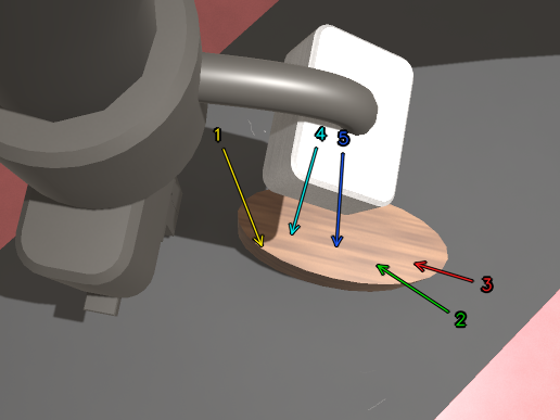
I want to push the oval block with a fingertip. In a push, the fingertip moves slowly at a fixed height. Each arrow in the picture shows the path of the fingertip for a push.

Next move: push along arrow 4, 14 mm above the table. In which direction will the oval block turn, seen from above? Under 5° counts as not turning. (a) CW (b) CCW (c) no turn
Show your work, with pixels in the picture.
The push goes from [316, 148] to [292, 233].
In the picture, it goes mostly down.
The center of mass is at [336, 241].
The push's line passes left of the center of mass.
Pushing down, left of the center of mass, turns it counterclockwise.
Answer: b
